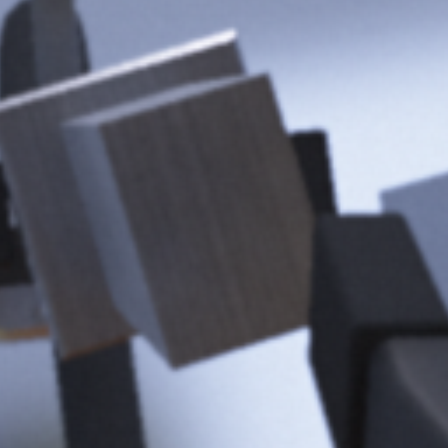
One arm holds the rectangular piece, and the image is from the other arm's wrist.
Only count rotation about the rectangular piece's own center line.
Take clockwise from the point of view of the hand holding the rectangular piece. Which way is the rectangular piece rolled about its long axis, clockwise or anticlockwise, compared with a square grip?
Clockwise
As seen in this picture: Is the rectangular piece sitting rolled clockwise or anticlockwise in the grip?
Anticlockwise
